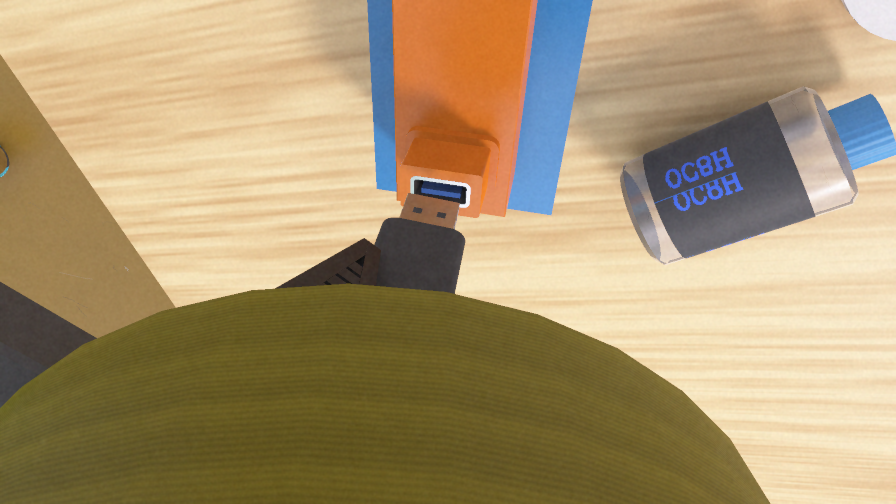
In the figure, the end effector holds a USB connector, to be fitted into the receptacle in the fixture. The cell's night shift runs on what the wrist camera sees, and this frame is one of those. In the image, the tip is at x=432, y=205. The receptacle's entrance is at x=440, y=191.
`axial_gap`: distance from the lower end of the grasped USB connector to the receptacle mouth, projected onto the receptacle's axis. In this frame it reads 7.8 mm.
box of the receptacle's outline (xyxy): [414, 178, 467, 204]
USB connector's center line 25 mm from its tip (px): x=410, y=281
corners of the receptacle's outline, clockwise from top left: x=414, y=178, x=467, y=186, x=465, y=204, x=414, y=197
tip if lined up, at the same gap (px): x=432, y=211
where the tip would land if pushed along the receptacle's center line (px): x=440, y=186
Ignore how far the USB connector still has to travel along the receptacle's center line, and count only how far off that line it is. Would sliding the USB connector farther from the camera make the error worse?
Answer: No
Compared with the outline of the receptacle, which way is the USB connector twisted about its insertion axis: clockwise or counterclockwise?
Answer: It's twisted clockwise.
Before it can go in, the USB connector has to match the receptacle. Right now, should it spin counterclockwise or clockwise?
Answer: counterclockwise
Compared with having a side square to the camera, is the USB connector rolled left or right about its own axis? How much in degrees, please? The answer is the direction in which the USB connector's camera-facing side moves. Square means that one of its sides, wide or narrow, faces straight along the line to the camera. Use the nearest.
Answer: left, 6 deg
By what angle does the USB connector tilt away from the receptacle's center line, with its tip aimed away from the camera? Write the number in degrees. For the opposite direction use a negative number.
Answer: -1
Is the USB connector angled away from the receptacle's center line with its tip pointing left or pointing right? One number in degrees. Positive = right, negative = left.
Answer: -3
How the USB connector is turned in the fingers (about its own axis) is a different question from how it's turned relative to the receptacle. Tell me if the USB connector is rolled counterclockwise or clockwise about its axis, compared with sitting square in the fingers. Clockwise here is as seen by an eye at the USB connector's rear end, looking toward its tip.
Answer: counterclockwise
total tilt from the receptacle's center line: 3 deg
